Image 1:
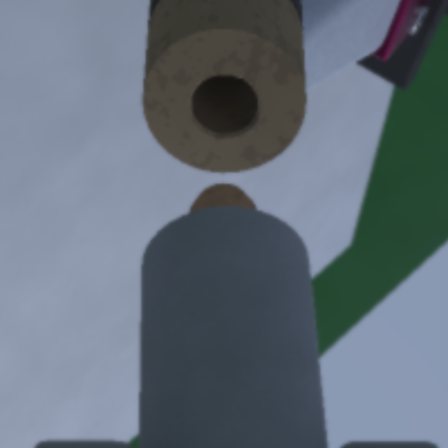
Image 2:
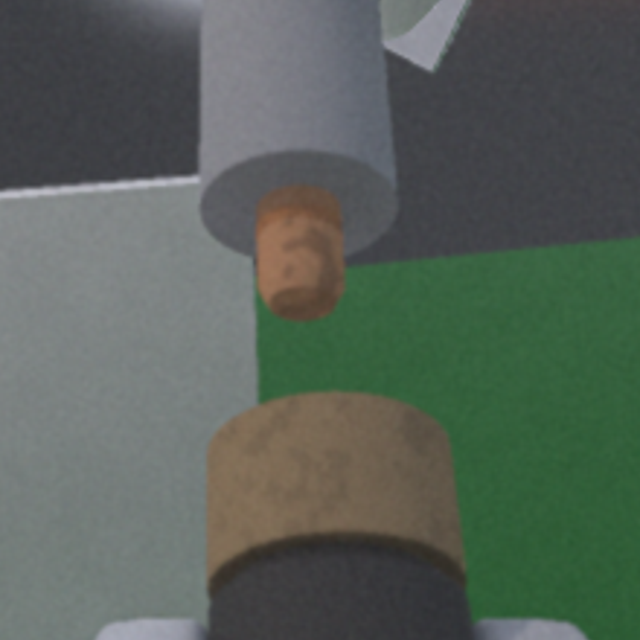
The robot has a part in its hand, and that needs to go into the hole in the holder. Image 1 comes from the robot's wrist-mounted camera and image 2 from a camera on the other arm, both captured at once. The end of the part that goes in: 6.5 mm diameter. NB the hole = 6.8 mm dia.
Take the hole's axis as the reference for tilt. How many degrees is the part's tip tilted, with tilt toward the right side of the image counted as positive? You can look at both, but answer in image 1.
-2°
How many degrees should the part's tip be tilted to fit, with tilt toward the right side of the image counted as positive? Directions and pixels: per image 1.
2°
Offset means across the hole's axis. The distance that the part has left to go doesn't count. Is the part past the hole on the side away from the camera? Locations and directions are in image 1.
Yes
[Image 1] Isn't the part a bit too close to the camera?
No
